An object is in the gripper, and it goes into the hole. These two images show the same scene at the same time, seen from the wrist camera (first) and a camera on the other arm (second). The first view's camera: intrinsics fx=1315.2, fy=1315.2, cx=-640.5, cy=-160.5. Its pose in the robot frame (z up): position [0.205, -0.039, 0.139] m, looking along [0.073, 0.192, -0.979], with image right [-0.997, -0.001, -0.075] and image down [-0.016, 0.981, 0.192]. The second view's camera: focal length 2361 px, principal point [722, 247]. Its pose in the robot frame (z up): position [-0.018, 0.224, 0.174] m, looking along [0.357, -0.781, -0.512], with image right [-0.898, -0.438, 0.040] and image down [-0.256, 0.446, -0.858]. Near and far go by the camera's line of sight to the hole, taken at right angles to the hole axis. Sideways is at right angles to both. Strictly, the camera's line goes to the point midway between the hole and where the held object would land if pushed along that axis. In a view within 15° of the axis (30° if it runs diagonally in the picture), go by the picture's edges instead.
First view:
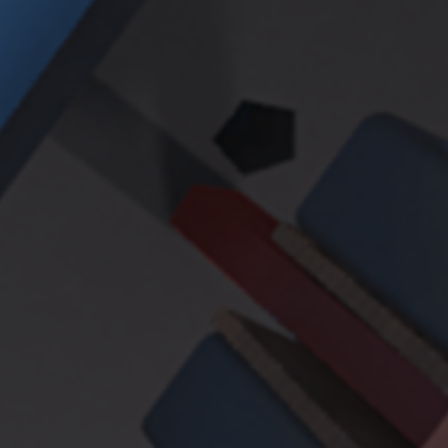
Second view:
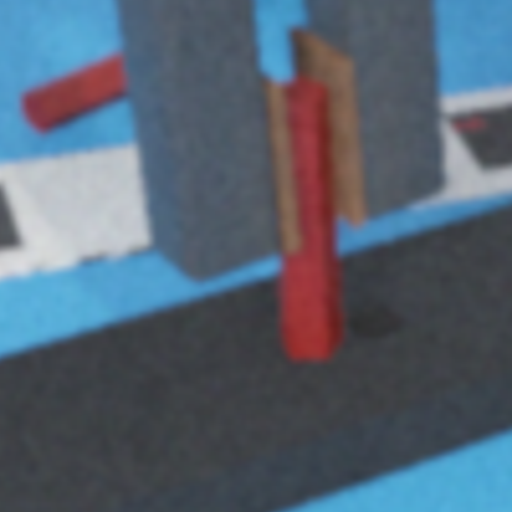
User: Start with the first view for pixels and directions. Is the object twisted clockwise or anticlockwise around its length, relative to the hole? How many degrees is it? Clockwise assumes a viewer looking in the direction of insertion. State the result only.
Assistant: 4° anticlockwise

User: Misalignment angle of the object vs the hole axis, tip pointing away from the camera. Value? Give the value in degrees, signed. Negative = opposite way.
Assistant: 0

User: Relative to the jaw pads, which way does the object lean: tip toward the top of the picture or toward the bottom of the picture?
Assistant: down
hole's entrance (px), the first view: [257, 137]
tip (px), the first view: [209, 216]
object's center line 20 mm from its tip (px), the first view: [340, 327]
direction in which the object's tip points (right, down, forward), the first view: [0.08, -0.19, 0.98]
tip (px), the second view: [312, 345]
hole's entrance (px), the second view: [375, 321]
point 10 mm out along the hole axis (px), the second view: [372, 253]
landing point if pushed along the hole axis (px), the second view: [312, 346]
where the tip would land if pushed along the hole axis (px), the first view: [208, 215]
